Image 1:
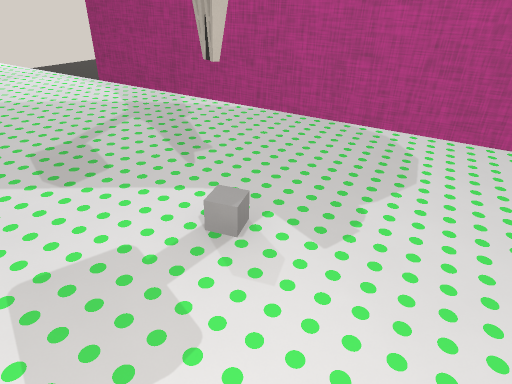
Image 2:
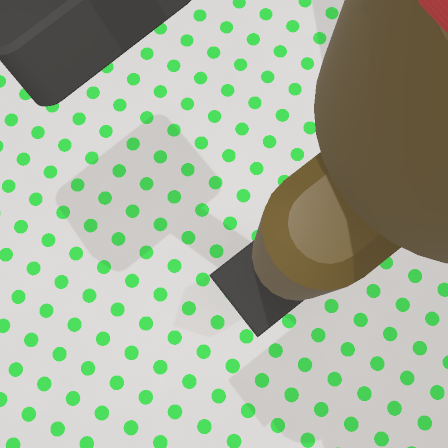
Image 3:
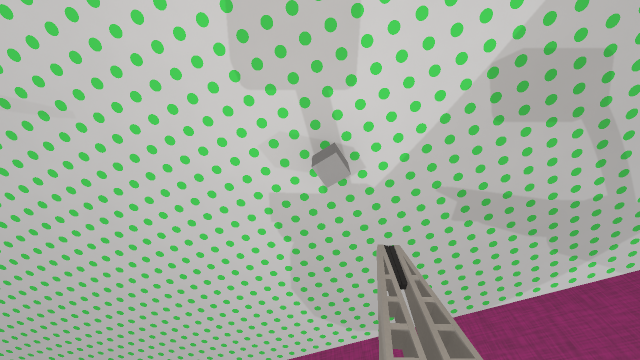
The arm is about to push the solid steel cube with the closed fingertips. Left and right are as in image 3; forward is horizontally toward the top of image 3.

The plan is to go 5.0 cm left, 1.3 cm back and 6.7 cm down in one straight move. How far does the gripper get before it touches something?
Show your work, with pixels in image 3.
Path of the gripper's tip: (387, 247) to (299, 198)
Height above the table: 9.6 cm to 3.0 cm
Nothing is in the way.
Answer: All the way
